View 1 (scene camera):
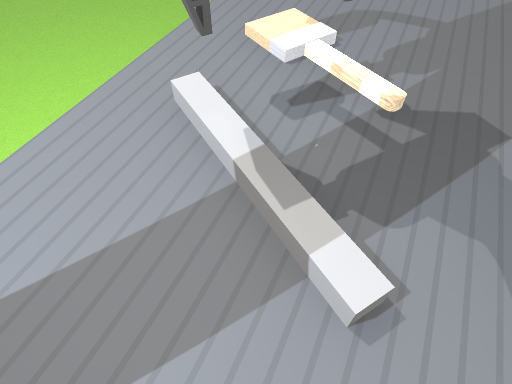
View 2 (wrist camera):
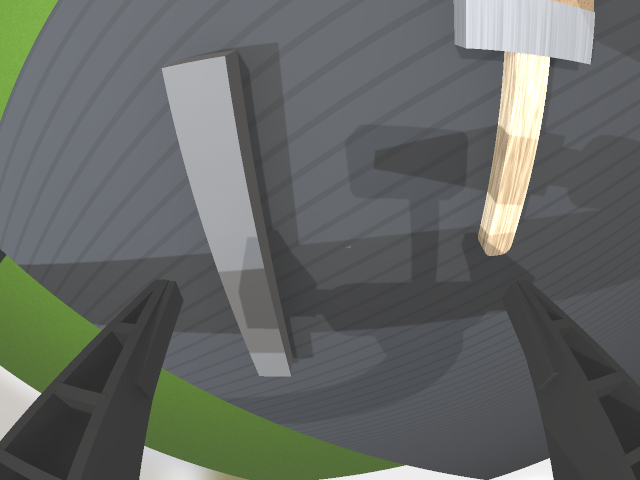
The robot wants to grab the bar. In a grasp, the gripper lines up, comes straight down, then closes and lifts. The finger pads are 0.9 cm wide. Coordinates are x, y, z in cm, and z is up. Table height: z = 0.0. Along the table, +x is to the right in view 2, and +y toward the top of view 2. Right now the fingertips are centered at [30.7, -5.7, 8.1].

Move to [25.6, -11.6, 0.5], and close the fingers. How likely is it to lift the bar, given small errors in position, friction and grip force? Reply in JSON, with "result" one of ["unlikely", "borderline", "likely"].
{"result": "likely"}
